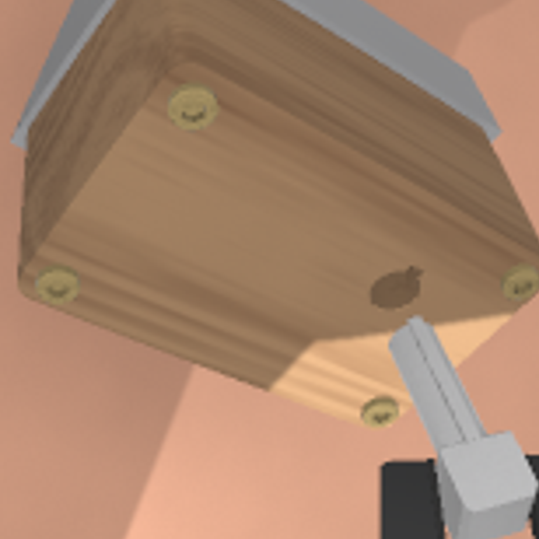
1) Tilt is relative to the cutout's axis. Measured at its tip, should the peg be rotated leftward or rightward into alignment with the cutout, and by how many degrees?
Rightward, 5.6°

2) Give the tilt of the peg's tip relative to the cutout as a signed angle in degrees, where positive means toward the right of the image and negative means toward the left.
-5.6°

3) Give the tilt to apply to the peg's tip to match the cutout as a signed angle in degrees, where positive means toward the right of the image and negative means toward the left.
+5.6°

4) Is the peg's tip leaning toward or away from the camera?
It's leaning toward the camera.

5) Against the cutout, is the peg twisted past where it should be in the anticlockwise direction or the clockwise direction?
anticlockwise

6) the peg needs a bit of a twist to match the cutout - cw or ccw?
cw
